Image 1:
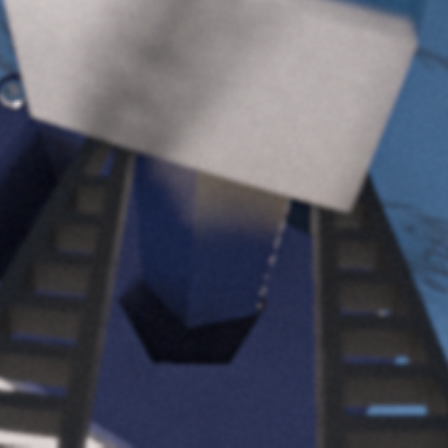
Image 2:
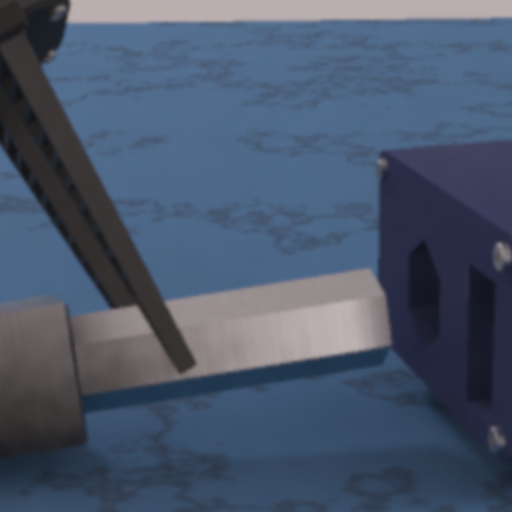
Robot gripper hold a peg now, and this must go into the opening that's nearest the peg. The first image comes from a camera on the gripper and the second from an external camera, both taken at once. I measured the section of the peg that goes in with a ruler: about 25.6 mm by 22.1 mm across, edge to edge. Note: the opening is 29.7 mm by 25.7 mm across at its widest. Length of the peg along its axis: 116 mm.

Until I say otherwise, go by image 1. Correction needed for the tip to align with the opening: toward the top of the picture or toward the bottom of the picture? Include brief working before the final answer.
Tip at (209, 266), opening at (192, 302)
Gap along the axis ≈ 12.3 mm
Pushed straight in, it lands at (207, 282)
Its miss has a component of 19.9 px toward the top of the picture
Scale that way ≈ 4.79 px/mm
Offset = 19.9 / 4.79 = 4.2 mm
So: down

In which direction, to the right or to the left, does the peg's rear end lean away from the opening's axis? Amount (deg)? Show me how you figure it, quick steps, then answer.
Tip at (209, 266)
50 mm back along its center line: (222, 151)
If it were straight, that would be at (214, 173)
The difference has a component of 8.1 px to the right
At about 7.08 px/mm, that's 8.1 / 7.08 = 1.1 mm
Its rear end leans asin(1.1 / 50) = 1° that way, so its tip points to the left
So: right, 1°

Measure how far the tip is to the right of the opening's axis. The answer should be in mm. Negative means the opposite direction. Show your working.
Tip at (209, 266), opening at (192, 302)
Gap along the axis ≈ 12.3 mm
Pushed straight in, it lands at (207, 282)
Its miss has a component of 15.4 px to the right
Scale that way ≈ 5.09 px/mm
Offset = 15.4 / 5.09 = 3.0 mm
So: +3.0

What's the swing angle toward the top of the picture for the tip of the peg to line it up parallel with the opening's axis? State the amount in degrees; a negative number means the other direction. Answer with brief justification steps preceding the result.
Tip at (209, 266)
50 mm back along its center line: (222, 151)
If it were straight, that would be at (214, 173)
The difference has a component of 22.6 px toward the top of the picture
At about 6.5 px/mm, that's 22.6 / 6.5 = 3.5 mm
Its rear end leans asin(3.5 / 50) = 4° that way, so its tip points toward the bottom of the picture
So: +4

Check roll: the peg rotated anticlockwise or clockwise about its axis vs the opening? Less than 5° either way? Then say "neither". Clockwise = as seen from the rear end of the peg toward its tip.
anticlockwise

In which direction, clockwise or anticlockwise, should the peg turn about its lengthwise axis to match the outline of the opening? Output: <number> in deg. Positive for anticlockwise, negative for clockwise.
-13

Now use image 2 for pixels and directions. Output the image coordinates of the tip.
(376, 317)

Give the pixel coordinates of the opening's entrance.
(423, 294)

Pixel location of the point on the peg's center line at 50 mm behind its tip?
(186, 347)

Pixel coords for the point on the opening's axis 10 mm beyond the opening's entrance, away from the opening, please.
(385, 297)

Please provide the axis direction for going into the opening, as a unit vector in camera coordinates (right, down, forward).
[1.00, -0.09, 0.03]

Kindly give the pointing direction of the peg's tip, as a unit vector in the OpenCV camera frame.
[0.99, -0.16, 0.03]

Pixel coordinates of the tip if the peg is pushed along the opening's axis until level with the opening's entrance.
(422, 313)
